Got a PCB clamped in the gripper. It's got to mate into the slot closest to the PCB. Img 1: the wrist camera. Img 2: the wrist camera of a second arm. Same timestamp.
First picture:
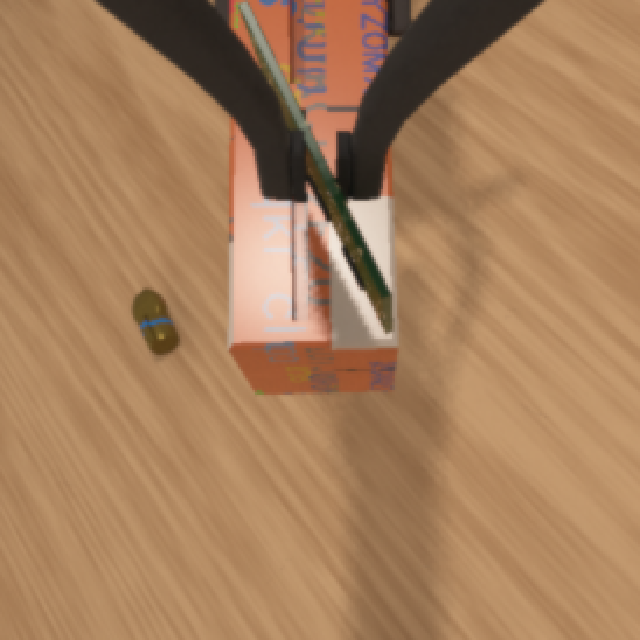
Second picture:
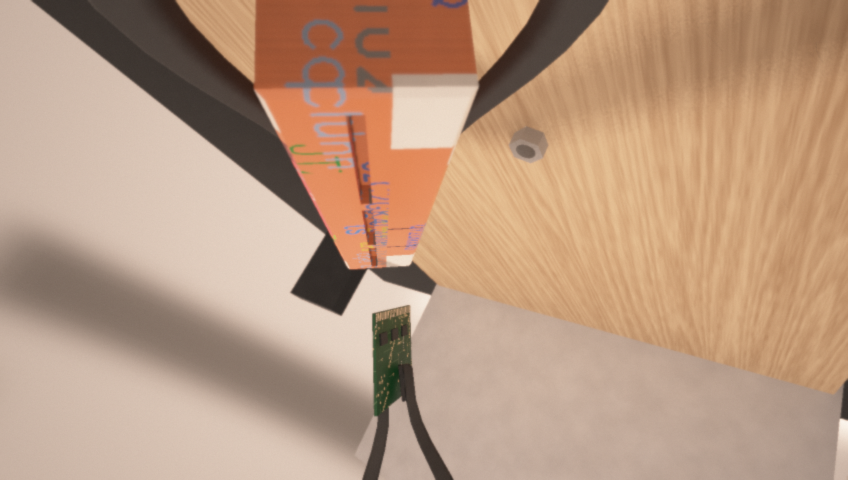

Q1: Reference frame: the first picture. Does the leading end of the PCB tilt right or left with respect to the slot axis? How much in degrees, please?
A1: 3° right
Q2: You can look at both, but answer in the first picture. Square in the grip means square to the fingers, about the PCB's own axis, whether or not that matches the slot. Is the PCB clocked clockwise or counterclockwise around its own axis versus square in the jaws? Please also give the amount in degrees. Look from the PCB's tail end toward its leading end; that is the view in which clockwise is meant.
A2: 25° counterclockwise
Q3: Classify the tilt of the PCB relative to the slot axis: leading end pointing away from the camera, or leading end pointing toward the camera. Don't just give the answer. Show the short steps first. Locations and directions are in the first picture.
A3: Leading end at (335,221)
30 mm back along its center line: (322,179)
If it were straight, that would be at (328,154)
The difference has a component of 23.5 px toward the camera
At about 5.77 px/mm, that's 23.5 / 5.77 = 4.1 mm
Its tail end leans asin(4.1 / 30) = 8° that way, so its leading end points away from the camera
Final answer: away
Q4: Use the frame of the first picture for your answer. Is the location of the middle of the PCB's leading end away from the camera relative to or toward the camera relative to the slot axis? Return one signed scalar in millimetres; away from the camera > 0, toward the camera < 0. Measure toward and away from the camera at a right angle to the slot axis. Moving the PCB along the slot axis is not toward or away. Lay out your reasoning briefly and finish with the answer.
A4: The first picture: leading end at (335,221), slot at (298,211)
The second picture: leading end at (393,308), slot at (373,258)
Let g be the gap along the axis, d the offset away from the first picture's camera, and s the offset to the right in the first picture
s ≈ 7.0 mm
In the first picture it looks -3.0 mm out along the axis: 0.38 g + 0.93 d - 0.04 s = -3.0
In the second picture it looks 26.8 mm out along the axis: 0.98 g - 0.18 d - 0.03 s = 26.8
Solving: g = 25.1 mm, d = -13.2 mm
Final answer: -13.2
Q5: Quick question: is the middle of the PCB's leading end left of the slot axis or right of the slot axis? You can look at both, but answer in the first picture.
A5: right
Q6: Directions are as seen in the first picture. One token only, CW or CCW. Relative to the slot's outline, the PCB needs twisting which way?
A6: CW
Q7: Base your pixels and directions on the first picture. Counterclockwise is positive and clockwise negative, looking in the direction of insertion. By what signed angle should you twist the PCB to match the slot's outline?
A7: -24°
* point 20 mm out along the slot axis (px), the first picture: (291,174)
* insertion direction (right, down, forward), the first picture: [-0.09, 0.24, 0.97]
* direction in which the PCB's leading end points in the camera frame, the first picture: [-0.06, 0.10, 0.99]
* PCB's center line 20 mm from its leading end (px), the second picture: (394,347)
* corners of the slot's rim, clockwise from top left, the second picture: (368,248), (376,247), (377,266), (371,266)
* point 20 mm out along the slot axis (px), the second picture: (375,298)
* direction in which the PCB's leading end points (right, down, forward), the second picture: [-0.03, -1.00, 0.09]
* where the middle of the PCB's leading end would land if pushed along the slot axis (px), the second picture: (390,261)
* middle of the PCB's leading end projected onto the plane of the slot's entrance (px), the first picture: (339,263)
